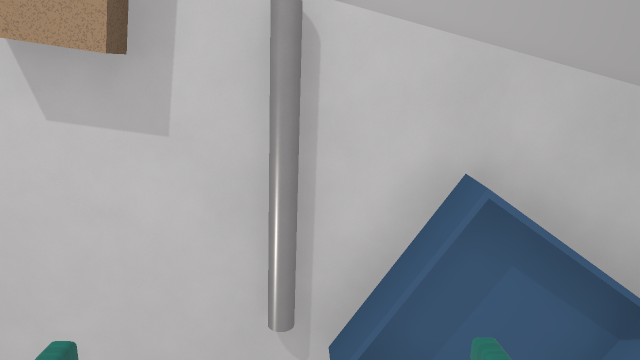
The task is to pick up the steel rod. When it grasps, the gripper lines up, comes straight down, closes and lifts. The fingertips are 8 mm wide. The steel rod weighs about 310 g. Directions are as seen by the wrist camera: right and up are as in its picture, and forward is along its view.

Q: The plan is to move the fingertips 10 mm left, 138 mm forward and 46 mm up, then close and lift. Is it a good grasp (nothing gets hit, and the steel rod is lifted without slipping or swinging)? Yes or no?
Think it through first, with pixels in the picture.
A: Open fingertips: [195, 174] and [372, 176]
Their height above the table: 8 mm
Way in: clear.
The fingers overlap it by 8 mm from their tips.
Width at the pads: 15 mm
Once gripped, the pads press on it head-on.
Weight: about 310 g
Center of mass: [283, 177], 1 mm horizontally from the middle of where it's gripped
The pads can hold that.
Answer: Yes
